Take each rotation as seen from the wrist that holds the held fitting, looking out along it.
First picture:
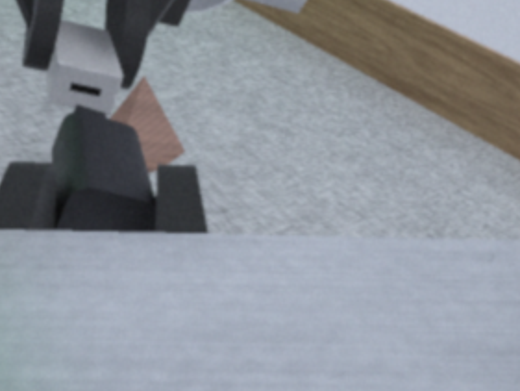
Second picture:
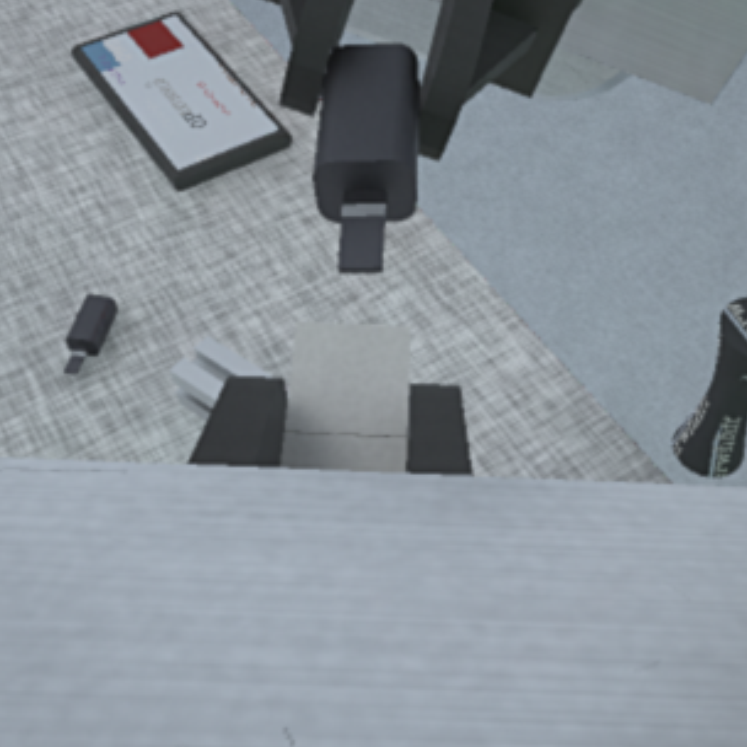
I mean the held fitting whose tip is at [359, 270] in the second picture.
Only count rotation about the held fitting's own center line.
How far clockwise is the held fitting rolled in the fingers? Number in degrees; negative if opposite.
+20.3
